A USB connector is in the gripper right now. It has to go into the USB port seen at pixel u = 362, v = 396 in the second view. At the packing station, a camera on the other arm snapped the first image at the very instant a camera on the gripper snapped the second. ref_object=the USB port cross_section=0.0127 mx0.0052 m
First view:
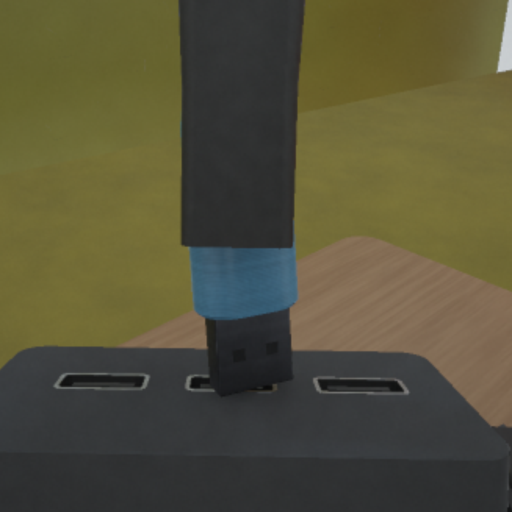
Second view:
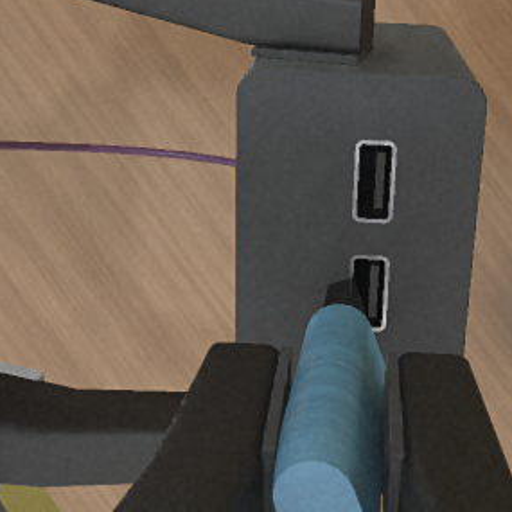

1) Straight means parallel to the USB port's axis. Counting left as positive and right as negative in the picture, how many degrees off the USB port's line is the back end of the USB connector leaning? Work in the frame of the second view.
3°
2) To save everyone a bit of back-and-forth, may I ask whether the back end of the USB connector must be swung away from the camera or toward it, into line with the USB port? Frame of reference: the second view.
Away
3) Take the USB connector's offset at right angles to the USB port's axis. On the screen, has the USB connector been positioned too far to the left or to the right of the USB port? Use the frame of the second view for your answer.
It has been positioned too far to the left.
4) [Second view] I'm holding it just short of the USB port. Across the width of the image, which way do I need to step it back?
To the right.
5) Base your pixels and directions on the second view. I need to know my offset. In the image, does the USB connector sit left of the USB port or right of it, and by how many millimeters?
Left of it, 1.9 mm
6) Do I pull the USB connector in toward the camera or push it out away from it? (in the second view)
Push it out away from the camera, 16.9 mm.
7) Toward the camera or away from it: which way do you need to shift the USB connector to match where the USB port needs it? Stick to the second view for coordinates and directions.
Away
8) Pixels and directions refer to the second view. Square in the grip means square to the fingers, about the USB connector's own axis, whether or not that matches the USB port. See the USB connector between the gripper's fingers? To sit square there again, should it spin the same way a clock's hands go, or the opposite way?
It should spin the same way as a clock's hands, by 22°.
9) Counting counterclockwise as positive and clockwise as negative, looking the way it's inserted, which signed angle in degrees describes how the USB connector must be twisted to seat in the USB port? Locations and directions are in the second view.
-22°
